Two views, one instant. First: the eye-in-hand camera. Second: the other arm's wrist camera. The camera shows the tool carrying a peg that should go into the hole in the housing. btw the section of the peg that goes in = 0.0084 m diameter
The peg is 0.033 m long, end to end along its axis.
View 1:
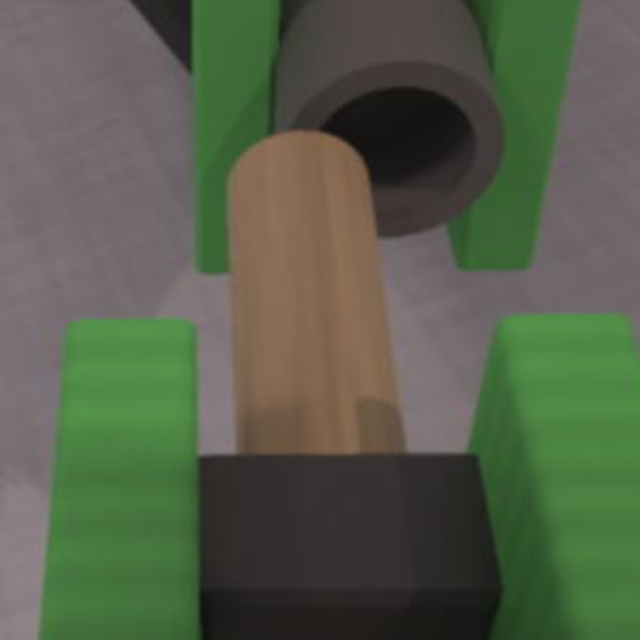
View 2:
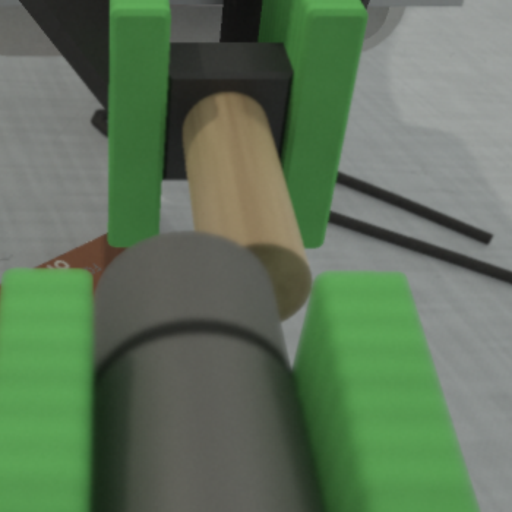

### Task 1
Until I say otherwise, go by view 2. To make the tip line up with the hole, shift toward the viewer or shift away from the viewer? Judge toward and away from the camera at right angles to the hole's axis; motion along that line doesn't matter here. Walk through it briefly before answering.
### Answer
View 2: tip at (256, 287), hole at (183, 304)
View 1: tip at (297, 188), hole at (392, 155)
Let g be the gap along the axis, d the offset away from view 2's camera, and s the offset to the right in view 2
s ≈ 5.7 mm
In view 2 it looks 0.8 mm out along the axis: 0.63 g - 0.77 d + 0.05 s = 0.8
In view 1 it looks 0.8 mm out along the axis: 0.62 g + 0.71 d - 0.33 s = 0.8
Solving: g = 2.6 mm, d = 1.5 mm
Answer: Toward
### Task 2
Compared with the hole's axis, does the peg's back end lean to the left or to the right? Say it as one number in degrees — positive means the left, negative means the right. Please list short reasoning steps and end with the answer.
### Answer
Tip at (256, 287)
30 mm back along its center line: (220, 108)
If it were straight, that would be at (220, 108)
The difference has a component of 0.0 px to the left
At about 9.88 px/mm, that's 0.0 / 9.88 = 0.0 mm
Its back end leans asin(0.0 / 30) = 0° that way
Answer: 0
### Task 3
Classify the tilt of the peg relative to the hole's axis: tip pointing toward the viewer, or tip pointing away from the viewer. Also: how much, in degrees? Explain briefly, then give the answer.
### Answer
Tip at (256, 287)
30 mm back along its center line: (220, 108)
If it were straight, that would be at (220, 108)
The difference has a component of 0.0 px toward the viewer
At about 8.76 px/mm, that's 0.0 / 8.76 = 0.0 mm
Its back end leans asin(0.0 / 30) = 0° that way
Answer: 0°
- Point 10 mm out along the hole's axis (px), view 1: (411, 266)
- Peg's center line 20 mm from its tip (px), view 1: (320, 445)
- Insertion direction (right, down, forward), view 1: [0.03, -0.74, 0.67]
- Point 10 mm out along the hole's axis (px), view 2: (175, 229)
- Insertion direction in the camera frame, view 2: [-0.03, 0.63, -0.78]
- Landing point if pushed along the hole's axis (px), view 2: (261, 308)
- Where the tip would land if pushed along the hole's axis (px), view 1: (295, 161)
